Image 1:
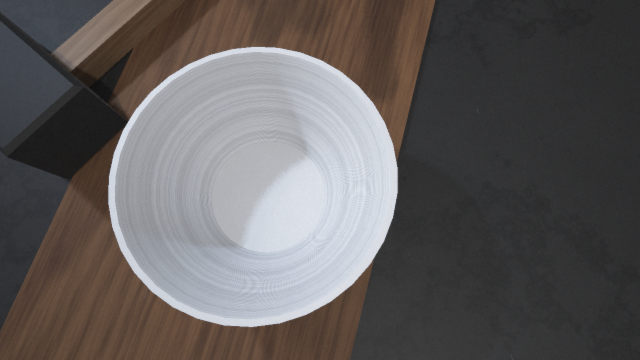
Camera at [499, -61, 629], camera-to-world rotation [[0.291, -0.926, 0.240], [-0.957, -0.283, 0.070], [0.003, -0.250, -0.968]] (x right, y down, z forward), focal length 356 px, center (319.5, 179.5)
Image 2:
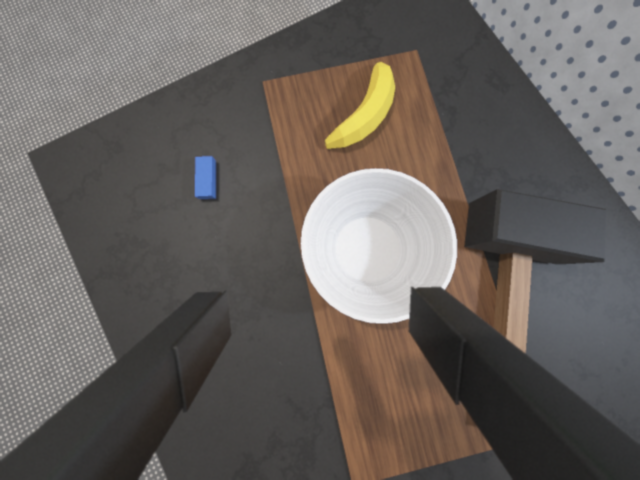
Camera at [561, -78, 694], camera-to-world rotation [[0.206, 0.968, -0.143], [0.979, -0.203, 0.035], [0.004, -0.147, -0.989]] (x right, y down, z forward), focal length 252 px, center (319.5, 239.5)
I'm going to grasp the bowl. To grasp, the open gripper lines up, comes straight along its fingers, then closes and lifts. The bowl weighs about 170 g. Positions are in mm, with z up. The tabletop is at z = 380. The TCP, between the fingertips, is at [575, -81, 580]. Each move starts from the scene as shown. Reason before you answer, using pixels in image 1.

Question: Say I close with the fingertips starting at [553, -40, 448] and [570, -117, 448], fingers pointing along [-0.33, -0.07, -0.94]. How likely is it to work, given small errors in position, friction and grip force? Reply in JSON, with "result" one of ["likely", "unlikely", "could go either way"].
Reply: Open fingertips: [310, 160] and [459, 171]
Their height above the table: 68 mm
Way in: clear.
Between the pads: nothing. They close 3 mm short of it.
Answer: {"result": "unlikely"}

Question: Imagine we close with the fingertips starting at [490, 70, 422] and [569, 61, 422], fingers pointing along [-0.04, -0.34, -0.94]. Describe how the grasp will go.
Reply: Open fingertips: [100, 220] and [166, 105]
Their height above the table: 42 mm
Way in: a finger hits the bowl at [153, 90].
Answer: A finger hits the bowl on the way in.
